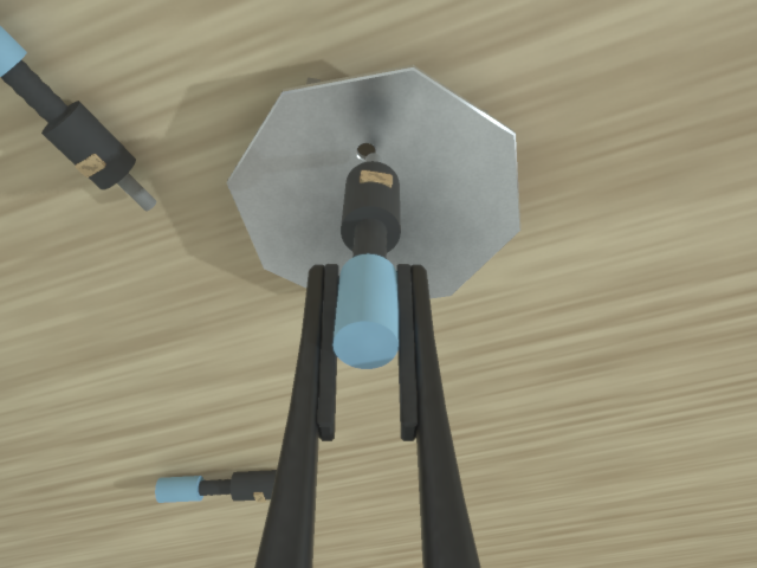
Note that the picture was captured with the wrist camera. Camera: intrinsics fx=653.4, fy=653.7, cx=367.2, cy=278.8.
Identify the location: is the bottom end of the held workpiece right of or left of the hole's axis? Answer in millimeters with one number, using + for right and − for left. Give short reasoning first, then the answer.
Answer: Tip at (373, 160), hole at (366, 151)
Gap along the axis ≈ 3.4 mm
Pushed straight in, it lands at (373, 151)
Its miss has a component of 7.4 px right
Scale that way ≈ 4.52 px/mm
Offset = 7.4 / 4.52 = 1.6 mm
Answer: 1.6
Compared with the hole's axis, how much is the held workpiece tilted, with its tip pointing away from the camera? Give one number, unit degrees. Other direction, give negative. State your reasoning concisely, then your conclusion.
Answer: Tip at (373, 160)
50 mm back along its center line: (367, 307)
If it were straight, that would be at (372, 332)
The difference has a component of 23.6 px closer to the camera
At about 4.29 px/mm, that's 23.6 / 4.29 = 5.5 mm
Its tail end leans asin(5.5 / 50) = 6° that way, so its tip points farther from the camera
Answer: 6
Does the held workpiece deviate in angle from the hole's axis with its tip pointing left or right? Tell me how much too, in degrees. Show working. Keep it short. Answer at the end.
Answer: Tip at (373, 160)
50 mm back along its center line: (367, 307)
If it were straight, that would be at (372, 332)
The difference has a component of 5.4 px left
At about 6.28 px/mm, that's 5.4 / 6.28 = 0.9 mm
Its tail end leans asin(0.9 / 50) = 1° that way, so its tip points right
Answer: right, 1°
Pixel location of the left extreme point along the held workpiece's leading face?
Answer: (365, 160)
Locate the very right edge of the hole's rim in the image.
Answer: (375, 152)
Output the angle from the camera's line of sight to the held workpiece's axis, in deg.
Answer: 27°
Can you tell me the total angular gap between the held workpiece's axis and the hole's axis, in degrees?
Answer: 6°
